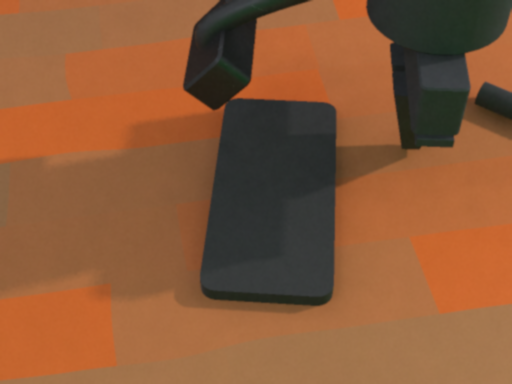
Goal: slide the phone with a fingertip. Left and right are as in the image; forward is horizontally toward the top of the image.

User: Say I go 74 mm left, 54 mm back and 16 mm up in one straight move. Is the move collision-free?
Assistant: Yes
